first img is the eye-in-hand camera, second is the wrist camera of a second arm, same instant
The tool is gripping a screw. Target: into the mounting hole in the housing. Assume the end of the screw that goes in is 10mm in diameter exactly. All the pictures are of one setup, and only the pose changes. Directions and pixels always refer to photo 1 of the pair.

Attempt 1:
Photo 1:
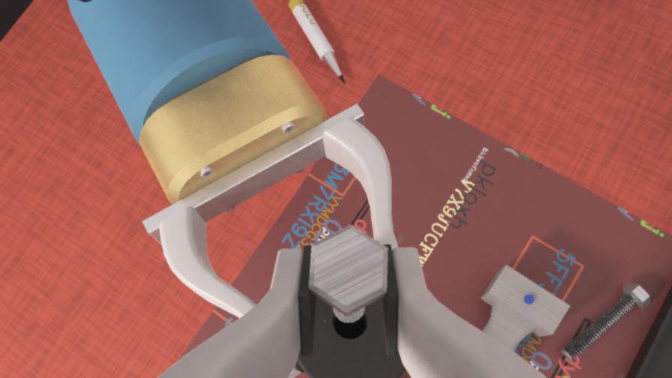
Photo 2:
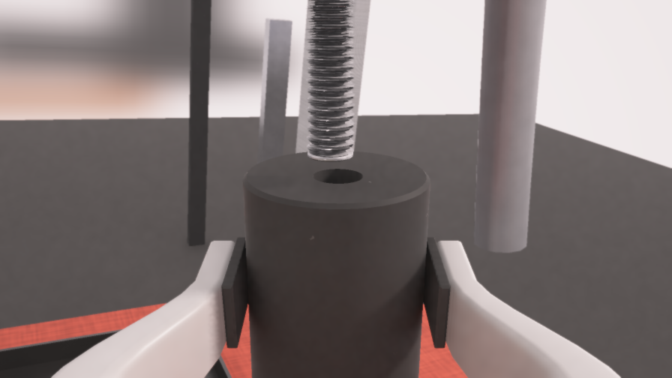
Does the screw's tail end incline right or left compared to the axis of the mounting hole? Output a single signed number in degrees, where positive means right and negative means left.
0

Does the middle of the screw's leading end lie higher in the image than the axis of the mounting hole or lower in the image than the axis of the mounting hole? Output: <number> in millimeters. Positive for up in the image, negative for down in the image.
3.8

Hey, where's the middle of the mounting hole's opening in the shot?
[350, 321]

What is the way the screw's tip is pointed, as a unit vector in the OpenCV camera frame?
[0.02, 0.31, 0.95]

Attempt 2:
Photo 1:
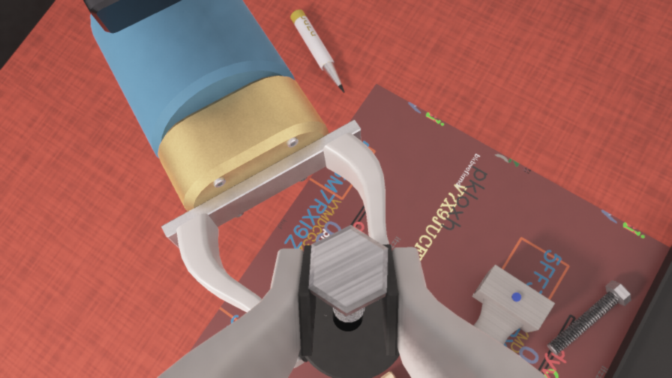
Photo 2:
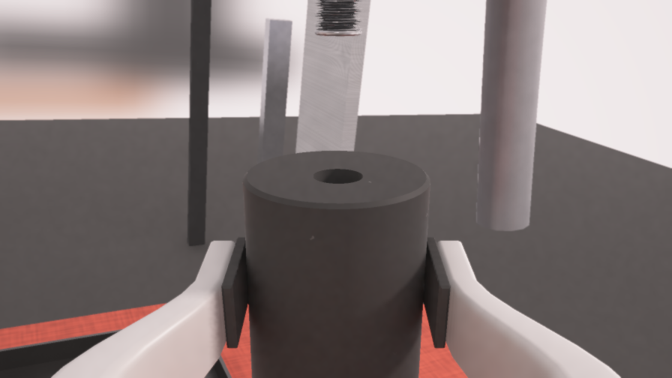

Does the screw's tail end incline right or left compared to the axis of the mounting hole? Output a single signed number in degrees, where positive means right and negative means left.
0

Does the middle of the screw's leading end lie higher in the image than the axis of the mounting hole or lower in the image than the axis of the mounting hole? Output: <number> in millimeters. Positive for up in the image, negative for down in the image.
-0.2

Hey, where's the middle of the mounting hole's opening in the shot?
[347, 315]

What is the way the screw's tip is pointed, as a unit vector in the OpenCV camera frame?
[0.02, 0.31, 0.95]

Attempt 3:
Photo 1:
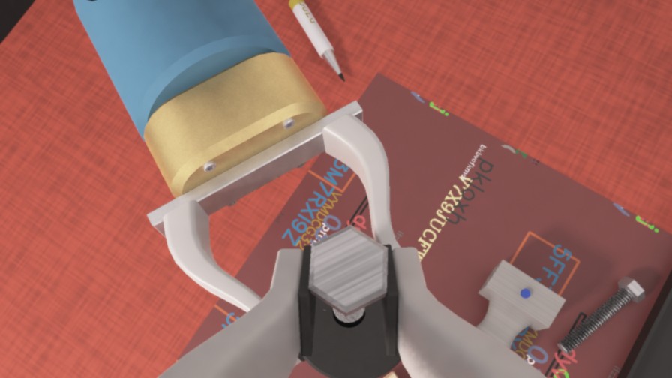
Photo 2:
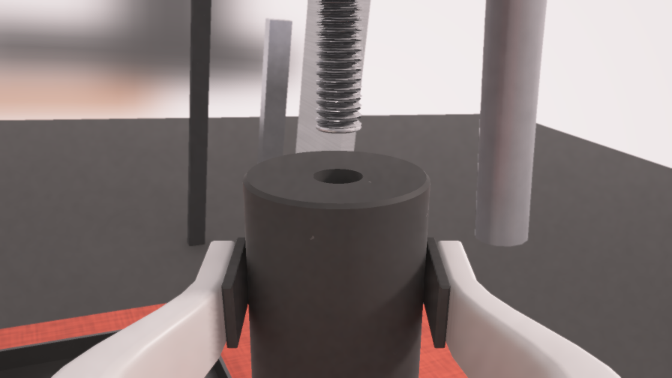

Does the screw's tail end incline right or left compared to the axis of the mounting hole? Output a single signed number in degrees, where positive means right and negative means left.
0

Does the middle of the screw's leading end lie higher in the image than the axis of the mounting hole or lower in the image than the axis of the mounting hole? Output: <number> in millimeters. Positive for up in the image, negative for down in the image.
0.0

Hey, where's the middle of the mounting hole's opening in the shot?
[348, 310]

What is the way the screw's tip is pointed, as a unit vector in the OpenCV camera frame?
[0.02, 0.31, 0.95]

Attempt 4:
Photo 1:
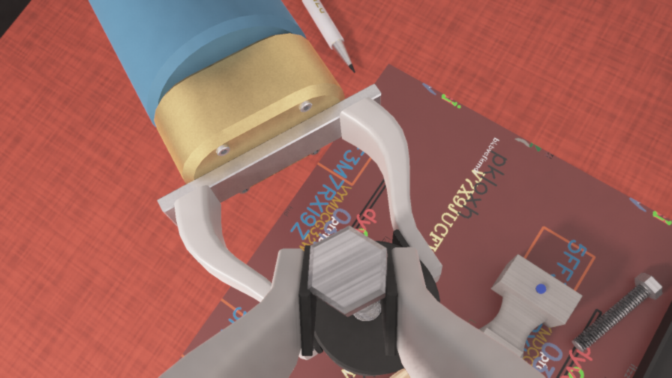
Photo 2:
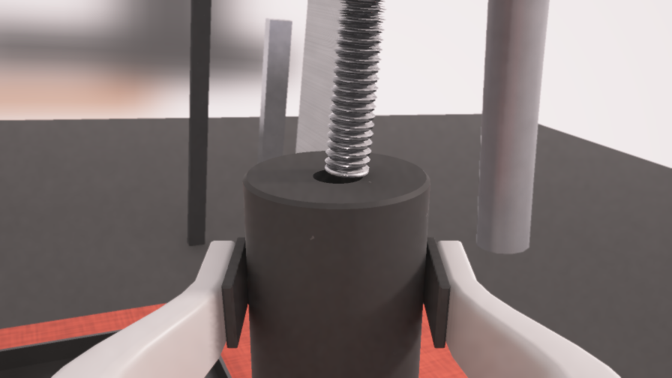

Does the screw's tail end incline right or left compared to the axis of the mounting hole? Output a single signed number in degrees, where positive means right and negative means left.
-5

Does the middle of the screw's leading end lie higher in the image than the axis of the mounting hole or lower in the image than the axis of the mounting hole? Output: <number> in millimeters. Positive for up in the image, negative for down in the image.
-1.8

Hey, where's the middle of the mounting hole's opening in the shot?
[369, 299]

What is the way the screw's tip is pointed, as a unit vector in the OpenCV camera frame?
[0.11, 0.30, 0.95]

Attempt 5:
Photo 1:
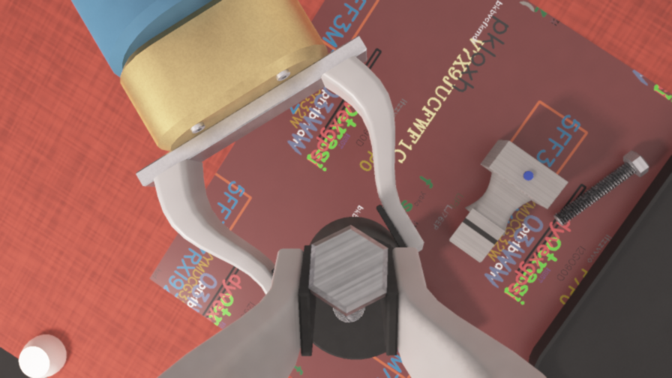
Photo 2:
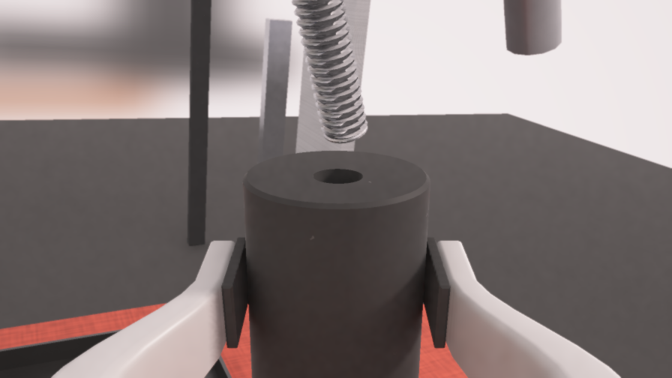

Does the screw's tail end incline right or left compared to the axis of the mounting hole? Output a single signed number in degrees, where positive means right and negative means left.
0

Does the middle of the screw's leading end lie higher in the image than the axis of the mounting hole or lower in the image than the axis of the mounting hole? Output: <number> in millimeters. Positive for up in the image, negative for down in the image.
-1.8

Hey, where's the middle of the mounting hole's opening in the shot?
[351, 293]

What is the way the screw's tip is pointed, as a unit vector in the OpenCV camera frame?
[0.02, 0.31, 0.95]
